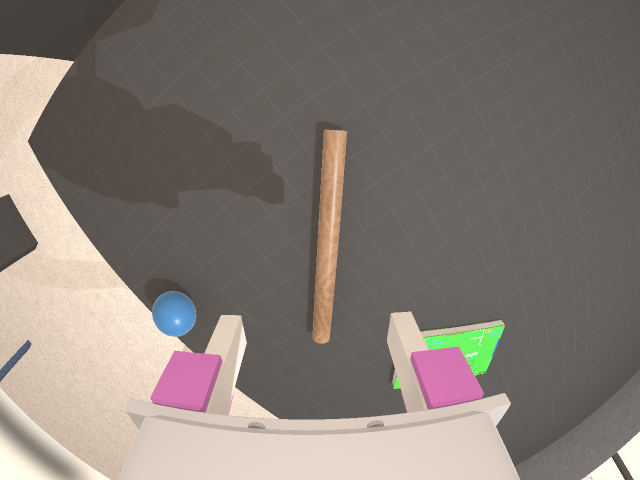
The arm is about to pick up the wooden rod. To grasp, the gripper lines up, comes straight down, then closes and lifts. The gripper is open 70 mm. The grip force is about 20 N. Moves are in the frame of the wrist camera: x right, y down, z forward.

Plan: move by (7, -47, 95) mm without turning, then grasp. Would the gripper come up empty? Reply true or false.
true
